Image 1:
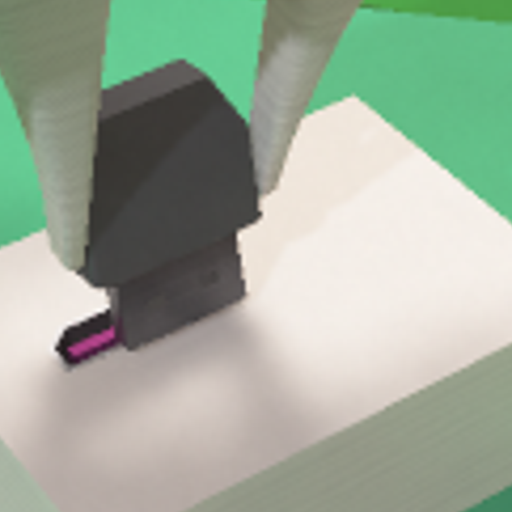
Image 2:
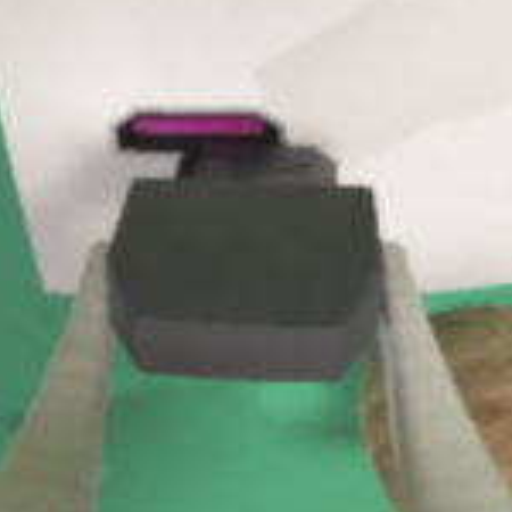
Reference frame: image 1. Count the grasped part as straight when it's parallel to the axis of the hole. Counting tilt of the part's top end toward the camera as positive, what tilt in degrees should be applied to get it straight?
10°

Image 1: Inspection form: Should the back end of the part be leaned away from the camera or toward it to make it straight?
The back end should be leaned 10° toward the camera.

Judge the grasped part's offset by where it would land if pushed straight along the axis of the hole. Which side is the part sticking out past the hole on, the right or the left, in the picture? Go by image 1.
right

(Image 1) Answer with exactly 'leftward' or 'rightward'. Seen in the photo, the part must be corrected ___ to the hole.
leftward

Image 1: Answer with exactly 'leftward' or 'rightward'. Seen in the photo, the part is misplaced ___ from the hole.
rightward

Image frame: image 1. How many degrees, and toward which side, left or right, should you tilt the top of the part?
7 degrees, right

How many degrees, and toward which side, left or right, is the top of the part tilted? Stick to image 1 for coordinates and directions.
7 degrees, left
